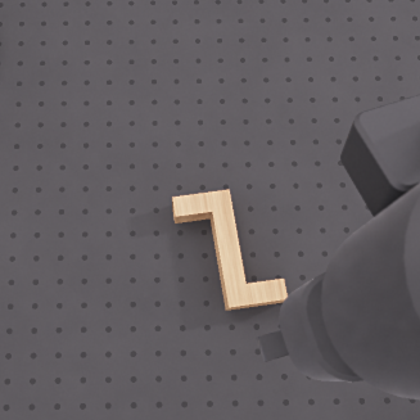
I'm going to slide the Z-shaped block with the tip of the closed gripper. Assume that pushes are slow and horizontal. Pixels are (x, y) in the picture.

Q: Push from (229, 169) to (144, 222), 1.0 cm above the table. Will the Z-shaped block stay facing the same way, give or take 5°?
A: No.
